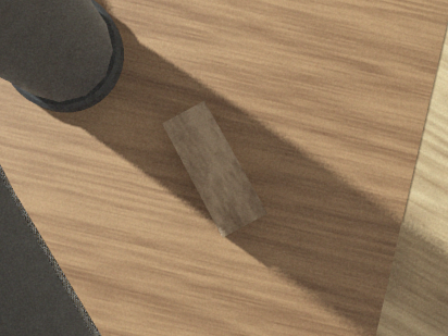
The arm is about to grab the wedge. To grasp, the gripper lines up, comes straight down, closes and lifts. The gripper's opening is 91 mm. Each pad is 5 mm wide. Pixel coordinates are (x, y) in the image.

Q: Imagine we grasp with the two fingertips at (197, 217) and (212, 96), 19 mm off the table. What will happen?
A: A finger catches its edge, and pushes it aside.
